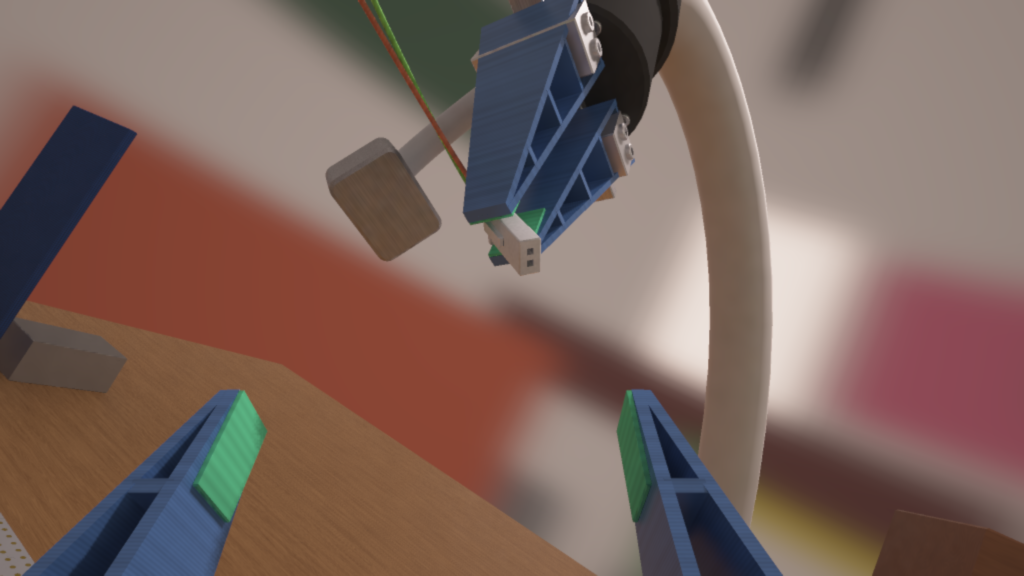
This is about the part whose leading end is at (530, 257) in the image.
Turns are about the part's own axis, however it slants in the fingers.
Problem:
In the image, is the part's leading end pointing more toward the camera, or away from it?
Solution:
toward

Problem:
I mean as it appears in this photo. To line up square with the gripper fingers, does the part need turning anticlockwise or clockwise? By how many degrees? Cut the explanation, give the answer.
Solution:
25° anticlockwise
